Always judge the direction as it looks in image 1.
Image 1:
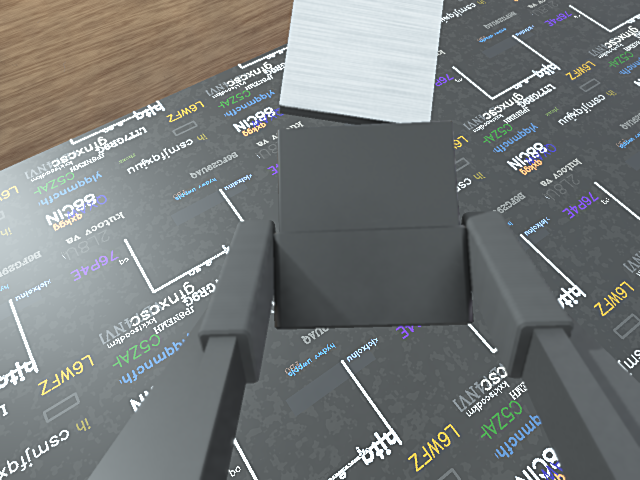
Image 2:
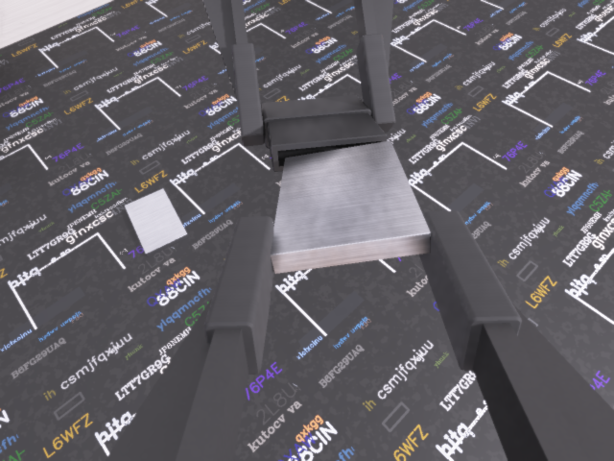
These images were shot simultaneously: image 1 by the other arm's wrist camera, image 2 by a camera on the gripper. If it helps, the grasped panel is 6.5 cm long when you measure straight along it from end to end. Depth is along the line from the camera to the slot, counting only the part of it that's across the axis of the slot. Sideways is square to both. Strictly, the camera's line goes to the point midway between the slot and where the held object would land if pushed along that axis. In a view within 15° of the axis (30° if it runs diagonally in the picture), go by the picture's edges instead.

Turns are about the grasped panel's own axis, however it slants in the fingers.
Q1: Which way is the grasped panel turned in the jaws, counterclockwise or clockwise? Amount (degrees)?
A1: 8° clockwise
